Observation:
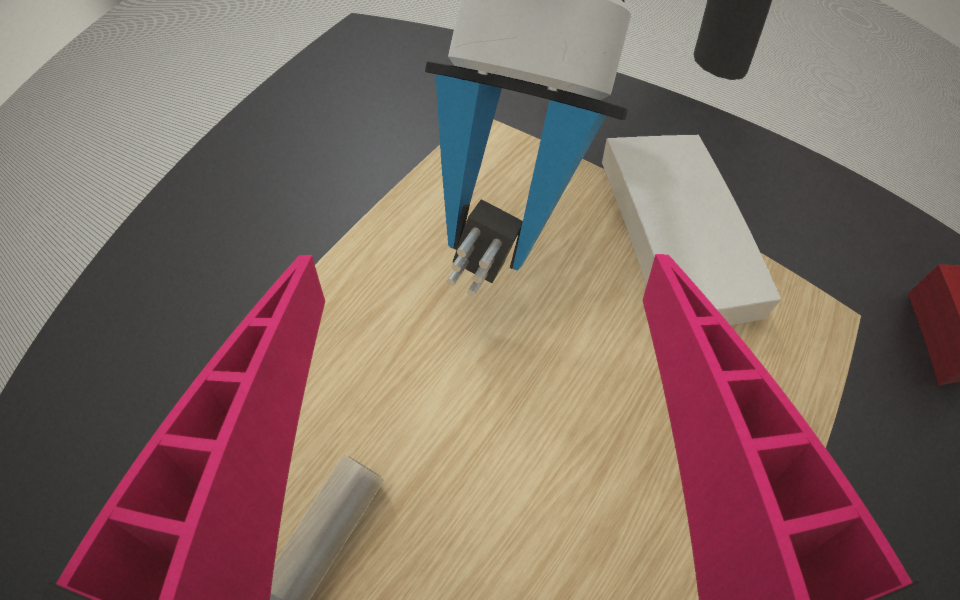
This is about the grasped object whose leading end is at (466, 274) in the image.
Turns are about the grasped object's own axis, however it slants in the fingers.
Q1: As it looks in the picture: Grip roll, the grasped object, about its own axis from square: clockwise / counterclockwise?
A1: Clockwise
